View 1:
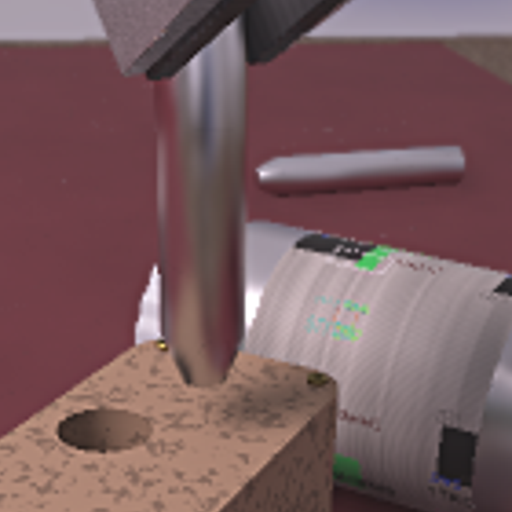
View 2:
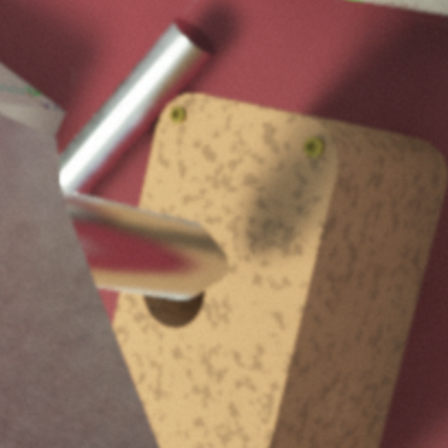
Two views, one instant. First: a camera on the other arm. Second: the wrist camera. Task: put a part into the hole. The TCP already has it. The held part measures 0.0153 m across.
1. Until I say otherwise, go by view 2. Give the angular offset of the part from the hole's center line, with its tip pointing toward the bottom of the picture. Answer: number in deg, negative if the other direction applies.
8

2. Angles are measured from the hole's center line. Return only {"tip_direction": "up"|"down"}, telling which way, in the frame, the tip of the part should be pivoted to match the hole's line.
{"tip_direction": "up"}

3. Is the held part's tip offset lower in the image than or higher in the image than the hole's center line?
higher

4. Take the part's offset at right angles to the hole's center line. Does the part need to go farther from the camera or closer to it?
Farther from the camera, by 17.2 mm.

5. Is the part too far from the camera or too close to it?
Too close to the camera, by 17.2 mm.

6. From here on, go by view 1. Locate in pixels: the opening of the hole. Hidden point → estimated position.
[105, 429]

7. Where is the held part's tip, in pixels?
[204, 381]

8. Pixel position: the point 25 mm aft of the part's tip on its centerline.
[202, 240]

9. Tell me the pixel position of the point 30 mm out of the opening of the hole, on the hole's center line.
[101, 270]

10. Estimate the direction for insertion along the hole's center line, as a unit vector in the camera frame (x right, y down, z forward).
[-0.05, 0.86, 0.51]

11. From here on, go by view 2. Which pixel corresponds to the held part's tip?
[213, 264]

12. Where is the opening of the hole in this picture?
[172, 288]

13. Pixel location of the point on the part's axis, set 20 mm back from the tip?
[145, 252]

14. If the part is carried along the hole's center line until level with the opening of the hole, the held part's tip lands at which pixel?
[237, 263]

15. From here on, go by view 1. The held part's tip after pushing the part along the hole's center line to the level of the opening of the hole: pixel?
[203, 425]
